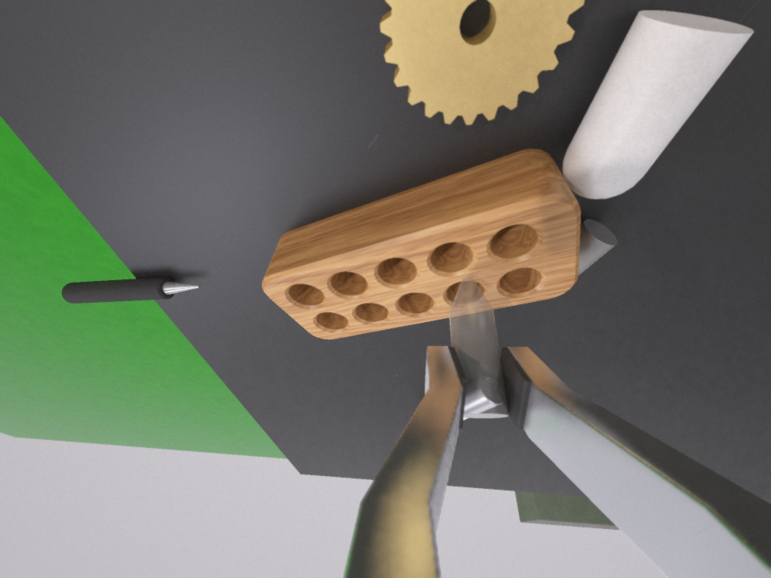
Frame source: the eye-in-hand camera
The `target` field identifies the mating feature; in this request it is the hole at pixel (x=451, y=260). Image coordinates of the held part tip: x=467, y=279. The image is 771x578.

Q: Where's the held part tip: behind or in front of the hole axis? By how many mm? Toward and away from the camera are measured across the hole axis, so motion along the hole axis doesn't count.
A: Behind, 8 mm

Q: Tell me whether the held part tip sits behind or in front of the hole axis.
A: Behind

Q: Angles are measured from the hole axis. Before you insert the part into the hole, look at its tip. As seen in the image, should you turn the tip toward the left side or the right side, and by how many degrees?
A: The left side, 2 degrees

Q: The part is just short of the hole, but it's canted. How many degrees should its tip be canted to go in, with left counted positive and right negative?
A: +2°

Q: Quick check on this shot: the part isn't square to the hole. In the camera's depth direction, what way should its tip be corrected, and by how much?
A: Away from the camera, 12°
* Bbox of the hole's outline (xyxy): [430, 244, 473, 274]
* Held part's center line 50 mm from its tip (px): x=481, y=411
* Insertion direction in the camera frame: [0.06, -0.77, 0.64]
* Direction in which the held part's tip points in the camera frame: [0.03, -0.89, 0.46]
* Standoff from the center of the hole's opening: 4 mm
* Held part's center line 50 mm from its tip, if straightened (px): x=485, y=403
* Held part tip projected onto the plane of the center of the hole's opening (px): x=466, y=271
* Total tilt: 12°
